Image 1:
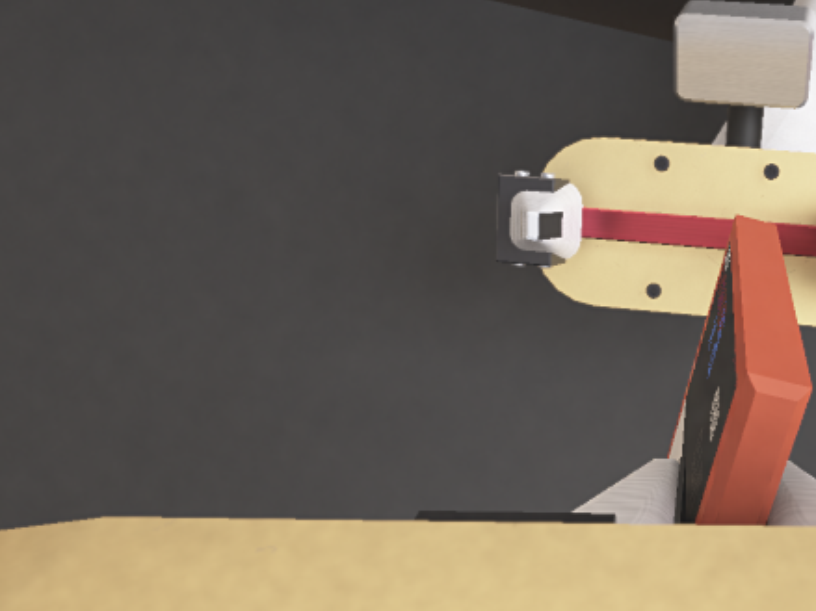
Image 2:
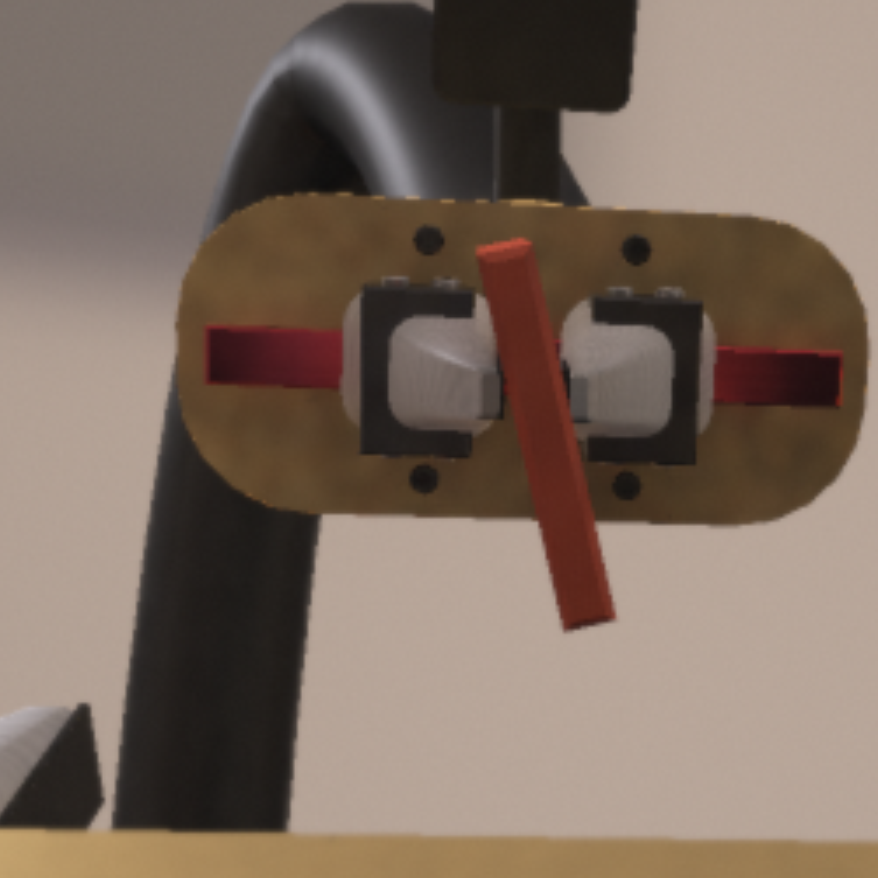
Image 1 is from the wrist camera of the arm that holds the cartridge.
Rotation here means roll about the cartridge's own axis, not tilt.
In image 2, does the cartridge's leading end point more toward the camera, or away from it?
toward

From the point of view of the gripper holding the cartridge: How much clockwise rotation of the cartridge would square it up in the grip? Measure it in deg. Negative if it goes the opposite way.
-14.6

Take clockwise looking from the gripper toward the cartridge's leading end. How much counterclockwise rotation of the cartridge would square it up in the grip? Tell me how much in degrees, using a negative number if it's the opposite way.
14.6

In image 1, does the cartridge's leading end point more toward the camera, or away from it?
away
